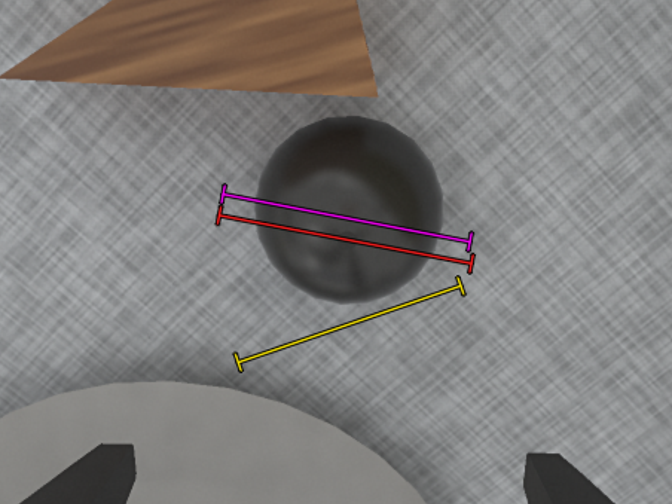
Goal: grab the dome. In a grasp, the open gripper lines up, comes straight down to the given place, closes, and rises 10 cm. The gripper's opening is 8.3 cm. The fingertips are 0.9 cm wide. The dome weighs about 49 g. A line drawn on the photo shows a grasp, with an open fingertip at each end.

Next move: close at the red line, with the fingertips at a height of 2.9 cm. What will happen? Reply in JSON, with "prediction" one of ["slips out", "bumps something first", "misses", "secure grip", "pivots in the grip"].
{"prediction": "slips out"}
